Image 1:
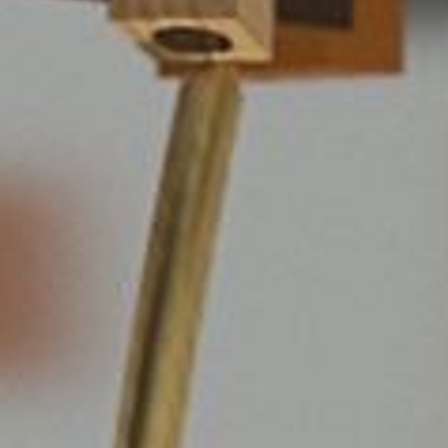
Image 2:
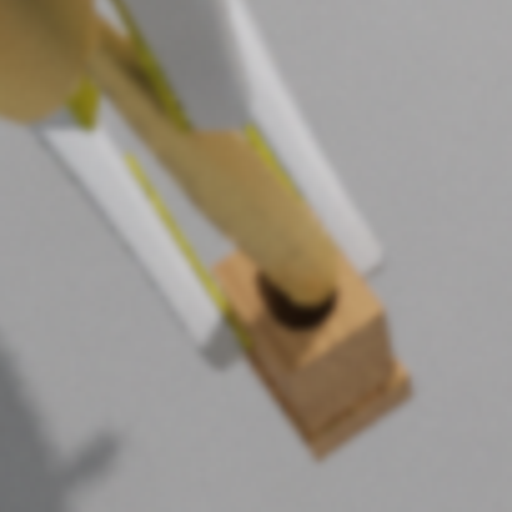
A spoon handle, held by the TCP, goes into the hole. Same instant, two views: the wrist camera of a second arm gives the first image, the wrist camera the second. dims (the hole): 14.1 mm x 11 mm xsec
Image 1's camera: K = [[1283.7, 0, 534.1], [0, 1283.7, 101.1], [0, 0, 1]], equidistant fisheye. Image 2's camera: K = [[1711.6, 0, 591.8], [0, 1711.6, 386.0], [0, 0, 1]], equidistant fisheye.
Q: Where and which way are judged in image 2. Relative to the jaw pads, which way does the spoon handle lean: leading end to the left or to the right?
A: right
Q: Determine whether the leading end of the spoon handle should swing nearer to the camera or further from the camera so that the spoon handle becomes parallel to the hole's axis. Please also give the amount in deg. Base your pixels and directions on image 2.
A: 3° nearer
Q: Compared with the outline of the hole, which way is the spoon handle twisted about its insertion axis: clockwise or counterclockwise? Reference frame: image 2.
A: It's twisted clockwise.
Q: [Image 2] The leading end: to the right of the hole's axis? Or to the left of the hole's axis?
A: right
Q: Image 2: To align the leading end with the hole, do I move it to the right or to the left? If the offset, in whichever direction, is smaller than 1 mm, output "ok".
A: left
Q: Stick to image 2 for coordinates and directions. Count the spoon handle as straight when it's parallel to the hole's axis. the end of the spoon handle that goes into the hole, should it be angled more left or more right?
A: left
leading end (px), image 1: [217, 64]
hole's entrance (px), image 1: [192, 40]
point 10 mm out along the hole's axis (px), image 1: [188, 112]
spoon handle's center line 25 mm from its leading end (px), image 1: [181, 244]
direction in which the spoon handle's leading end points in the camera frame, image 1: [0.15, -0.96, 0.22]
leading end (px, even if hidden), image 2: [317, 273]
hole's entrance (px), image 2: [296, 288]
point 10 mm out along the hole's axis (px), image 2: [288, 266]
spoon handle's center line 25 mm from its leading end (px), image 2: [275, 230]
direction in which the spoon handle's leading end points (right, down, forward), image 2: [0.07, 0.16, 0.98]
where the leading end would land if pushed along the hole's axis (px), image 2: [319, 280]
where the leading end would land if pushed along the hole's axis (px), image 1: [218, 42]
